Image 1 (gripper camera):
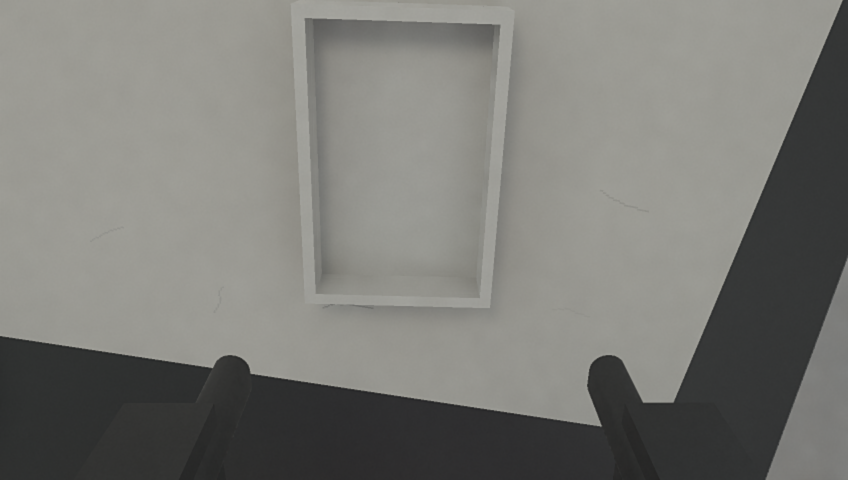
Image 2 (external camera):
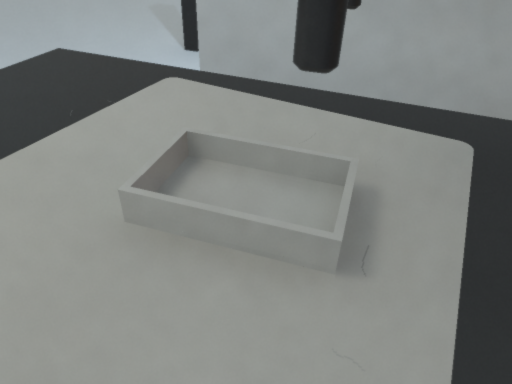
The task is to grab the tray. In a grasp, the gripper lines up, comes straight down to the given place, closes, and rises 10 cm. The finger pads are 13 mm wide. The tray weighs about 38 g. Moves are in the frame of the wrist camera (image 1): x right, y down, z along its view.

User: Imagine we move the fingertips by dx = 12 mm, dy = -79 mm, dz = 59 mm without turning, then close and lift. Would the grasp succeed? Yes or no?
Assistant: No

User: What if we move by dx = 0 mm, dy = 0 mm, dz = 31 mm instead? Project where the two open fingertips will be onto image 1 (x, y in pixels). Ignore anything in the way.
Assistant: [279, 351] and [560, 351]

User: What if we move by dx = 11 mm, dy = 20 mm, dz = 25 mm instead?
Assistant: [312, 423] and [601, 422]

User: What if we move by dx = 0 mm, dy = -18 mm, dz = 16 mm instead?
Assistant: [267, 297] and [571, 297]

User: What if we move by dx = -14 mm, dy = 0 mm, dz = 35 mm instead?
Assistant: [236, 349] and [511, 349]

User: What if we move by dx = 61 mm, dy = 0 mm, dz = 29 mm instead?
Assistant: [483, 352] and [765, 352]

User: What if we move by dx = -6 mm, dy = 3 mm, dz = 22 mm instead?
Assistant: [251, 366] and [546, 366]
